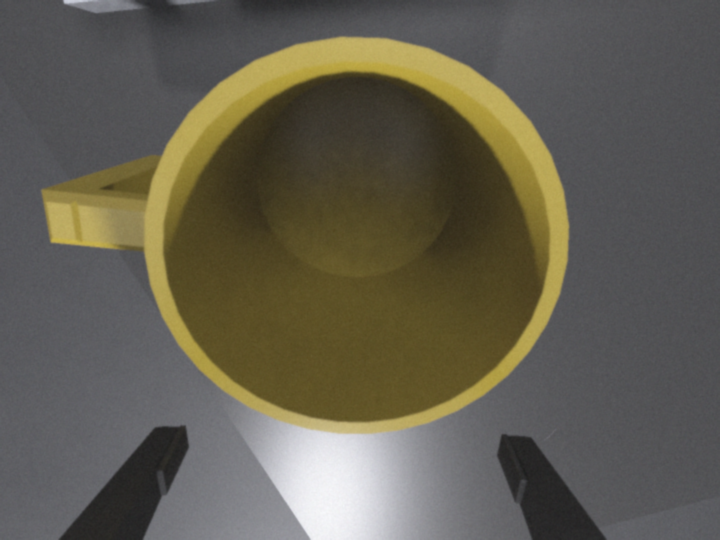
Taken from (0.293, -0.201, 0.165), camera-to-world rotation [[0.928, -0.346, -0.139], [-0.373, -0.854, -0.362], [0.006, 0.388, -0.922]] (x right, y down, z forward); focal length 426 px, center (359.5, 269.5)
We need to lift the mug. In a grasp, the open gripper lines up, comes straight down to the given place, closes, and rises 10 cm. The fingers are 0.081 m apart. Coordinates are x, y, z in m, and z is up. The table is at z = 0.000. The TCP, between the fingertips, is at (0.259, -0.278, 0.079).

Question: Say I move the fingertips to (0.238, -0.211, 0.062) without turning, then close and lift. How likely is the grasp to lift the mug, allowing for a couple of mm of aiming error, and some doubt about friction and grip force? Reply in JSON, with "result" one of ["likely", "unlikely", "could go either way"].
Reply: {"result": "likely"}

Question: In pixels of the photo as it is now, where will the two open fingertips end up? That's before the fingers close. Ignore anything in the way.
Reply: (3, 214) and (331, 226)

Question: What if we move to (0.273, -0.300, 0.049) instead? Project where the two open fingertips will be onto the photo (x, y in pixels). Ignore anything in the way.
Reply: (290, 403) and (527, 410)

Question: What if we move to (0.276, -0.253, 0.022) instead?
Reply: (252, 252) and (478, 260)
